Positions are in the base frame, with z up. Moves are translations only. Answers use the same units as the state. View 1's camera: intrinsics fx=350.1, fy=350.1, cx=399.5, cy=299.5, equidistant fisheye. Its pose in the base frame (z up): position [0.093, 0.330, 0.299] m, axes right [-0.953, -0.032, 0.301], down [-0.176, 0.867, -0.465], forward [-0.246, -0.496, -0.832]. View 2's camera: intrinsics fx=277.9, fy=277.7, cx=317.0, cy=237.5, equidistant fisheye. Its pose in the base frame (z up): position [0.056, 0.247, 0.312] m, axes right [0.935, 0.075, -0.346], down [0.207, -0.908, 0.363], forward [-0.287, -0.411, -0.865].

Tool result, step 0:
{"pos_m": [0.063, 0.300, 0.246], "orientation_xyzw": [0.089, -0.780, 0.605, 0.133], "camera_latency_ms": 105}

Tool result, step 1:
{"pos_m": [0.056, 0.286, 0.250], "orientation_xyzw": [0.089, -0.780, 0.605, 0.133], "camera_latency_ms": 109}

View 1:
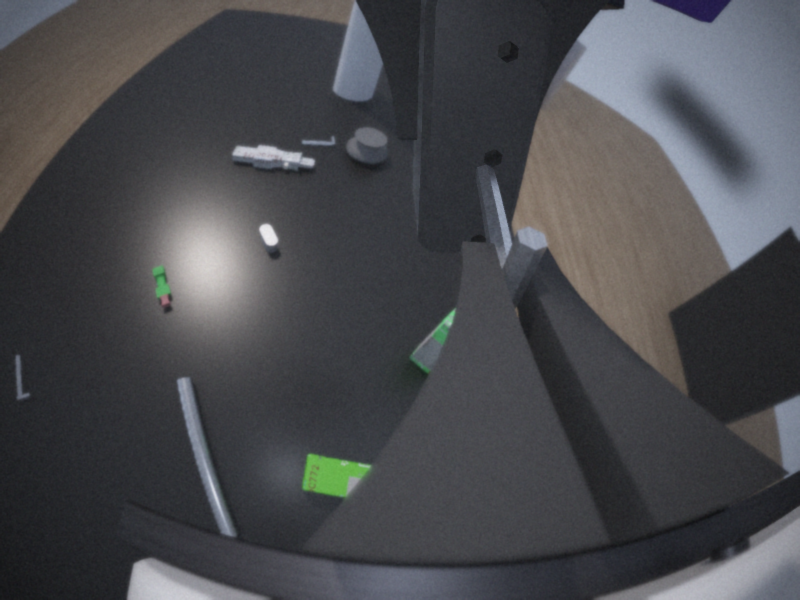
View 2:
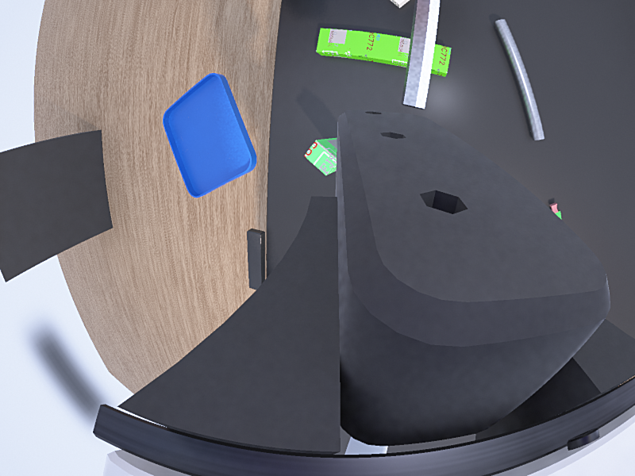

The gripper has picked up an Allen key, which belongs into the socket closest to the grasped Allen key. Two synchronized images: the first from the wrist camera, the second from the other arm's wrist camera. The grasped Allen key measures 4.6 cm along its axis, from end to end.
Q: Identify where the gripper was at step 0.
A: [0.063, 0.300, 0.246]
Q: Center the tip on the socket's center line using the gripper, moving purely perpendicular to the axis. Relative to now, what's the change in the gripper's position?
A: [-0.004, 0.000, 0.002]
